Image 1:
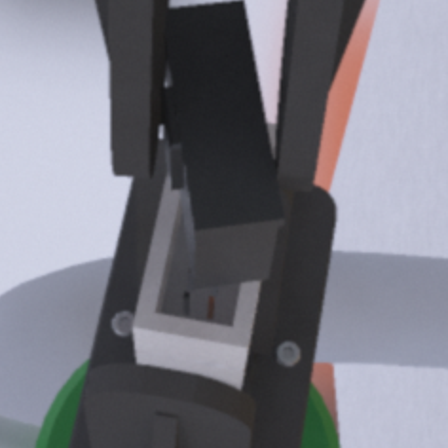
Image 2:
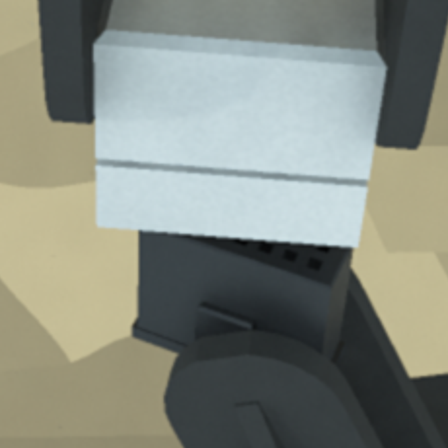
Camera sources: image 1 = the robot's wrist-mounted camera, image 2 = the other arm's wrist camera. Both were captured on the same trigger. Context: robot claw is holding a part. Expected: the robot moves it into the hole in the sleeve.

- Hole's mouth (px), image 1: (213, 222)
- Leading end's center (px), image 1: (215, 188)
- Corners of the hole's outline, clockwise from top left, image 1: (195, 124), (268, 138), (232, 327), (154, 312)
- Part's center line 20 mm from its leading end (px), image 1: (220, 111)
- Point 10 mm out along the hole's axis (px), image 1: (215, 189)
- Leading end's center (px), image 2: (246, 230)
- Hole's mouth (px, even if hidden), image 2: (231, 194)
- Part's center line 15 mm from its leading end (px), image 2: (239, 315)
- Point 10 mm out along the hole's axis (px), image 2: (227, 254)
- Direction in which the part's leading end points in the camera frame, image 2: [0.06, -0.79, -0.62]
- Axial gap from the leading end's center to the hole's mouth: 5.4 mm
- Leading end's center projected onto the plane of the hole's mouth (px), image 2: (249, 197)
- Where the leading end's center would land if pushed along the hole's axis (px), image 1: (214, 206)
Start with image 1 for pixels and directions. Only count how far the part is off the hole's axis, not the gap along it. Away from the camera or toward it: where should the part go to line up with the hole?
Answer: Toward it
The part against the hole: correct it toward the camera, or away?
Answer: toward the camera
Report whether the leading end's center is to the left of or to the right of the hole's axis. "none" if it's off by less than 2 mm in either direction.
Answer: none
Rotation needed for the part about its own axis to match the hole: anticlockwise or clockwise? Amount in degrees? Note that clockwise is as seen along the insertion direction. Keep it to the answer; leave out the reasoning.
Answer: Clockwise, 19.1 degrees
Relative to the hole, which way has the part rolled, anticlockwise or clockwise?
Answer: Anticlockwise
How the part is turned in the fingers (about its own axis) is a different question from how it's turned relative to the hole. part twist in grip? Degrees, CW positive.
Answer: -12.9°
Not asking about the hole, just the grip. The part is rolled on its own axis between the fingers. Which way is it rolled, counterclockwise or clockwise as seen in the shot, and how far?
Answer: Counterclockwise, 12.9°
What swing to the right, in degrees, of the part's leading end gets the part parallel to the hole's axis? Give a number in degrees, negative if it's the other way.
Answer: 0.0
